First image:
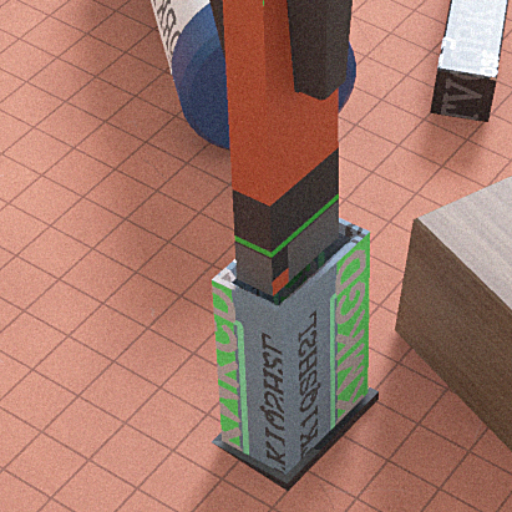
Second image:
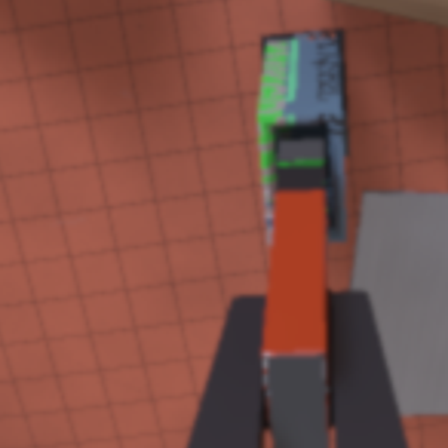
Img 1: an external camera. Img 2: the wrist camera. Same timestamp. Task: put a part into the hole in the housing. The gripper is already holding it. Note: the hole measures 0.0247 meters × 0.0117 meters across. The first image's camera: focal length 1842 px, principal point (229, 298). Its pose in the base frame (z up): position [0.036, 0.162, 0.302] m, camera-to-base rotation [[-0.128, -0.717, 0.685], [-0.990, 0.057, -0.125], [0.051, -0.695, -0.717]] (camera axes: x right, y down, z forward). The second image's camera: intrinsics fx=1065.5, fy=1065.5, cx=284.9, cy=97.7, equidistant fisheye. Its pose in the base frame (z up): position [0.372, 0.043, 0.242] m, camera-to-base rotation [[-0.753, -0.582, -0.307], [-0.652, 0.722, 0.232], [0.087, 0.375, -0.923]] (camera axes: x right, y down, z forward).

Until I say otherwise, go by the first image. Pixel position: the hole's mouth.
(292, 255)
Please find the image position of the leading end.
(288, 258)
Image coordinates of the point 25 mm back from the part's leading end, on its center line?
(285, 158)
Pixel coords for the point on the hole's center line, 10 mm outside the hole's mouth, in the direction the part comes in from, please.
(291, 216)
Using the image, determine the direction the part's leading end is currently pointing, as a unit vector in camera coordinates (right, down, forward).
[0.04, 0.74, 0.67]
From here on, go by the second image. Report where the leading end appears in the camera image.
(304, 187)
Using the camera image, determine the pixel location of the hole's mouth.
(303, 181)
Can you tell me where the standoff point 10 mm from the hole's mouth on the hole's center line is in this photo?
(303, 204)
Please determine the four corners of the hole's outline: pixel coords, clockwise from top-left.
(271, 128), (328, 125), (334, 232), (279, 234)
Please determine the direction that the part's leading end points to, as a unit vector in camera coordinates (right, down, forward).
[0.03, -0.38, 0.92]
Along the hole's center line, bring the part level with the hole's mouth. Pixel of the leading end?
(304, 187)
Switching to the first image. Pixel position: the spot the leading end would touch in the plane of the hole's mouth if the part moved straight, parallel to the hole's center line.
(288, 259)
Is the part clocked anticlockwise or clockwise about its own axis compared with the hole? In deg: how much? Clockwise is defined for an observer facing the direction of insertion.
0.0 degrees
